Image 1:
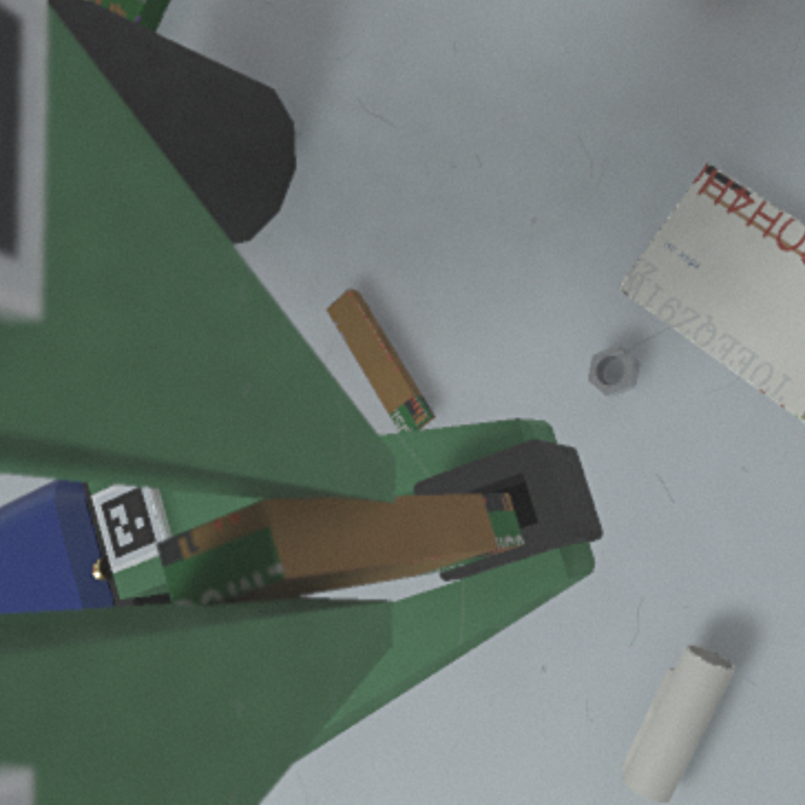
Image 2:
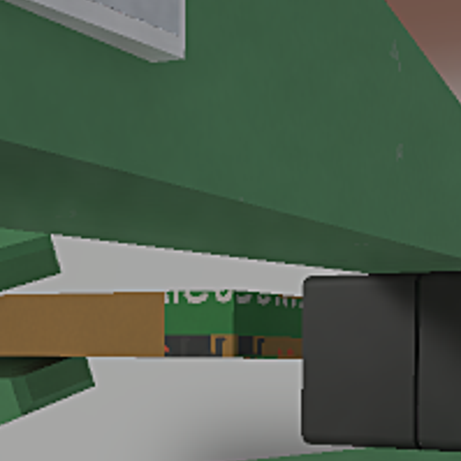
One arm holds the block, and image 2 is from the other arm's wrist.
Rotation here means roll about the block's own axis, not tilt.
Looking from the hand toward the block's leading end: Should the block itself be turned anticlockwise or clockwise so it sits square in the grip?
Clockwise

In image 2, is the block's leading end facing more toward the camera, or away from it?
Toward

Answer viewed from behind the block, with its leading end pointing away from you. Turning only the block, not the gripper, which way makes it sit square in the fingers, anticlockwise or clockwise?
Clockwise
